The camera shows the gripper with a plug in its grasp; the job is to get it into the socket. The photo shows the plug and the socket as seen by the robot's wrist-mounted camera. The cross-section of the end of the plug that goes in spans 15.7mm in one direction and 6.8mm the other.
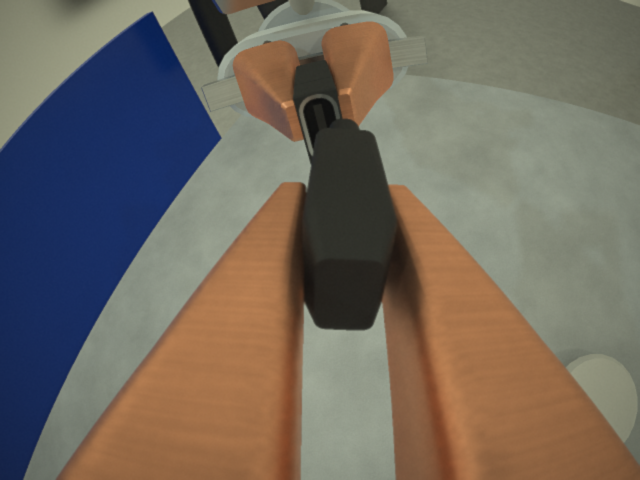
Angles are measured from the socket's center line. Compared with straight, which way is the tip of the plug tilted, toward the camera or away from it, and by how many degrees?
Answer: Away from the camera, 3°
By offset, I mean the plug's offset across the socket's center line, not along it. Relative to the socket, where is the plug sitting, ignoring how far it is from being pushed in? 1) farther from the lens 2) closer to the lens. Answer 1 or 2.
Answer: 1
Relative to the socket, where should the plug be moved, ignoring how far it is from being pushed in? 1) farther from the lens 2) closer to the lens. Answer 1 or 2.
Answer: 2
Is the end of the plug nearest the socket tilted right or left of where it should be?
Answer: right
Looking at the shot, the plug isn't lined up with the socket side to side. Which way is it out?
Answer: Right
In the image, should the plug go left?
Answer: Yes
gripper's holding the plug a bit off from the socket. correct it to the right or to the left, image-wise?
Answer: to the left
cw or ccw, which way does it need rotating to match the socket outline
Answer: ccw
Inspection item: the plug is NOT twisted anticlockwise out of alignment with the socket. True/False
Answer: True
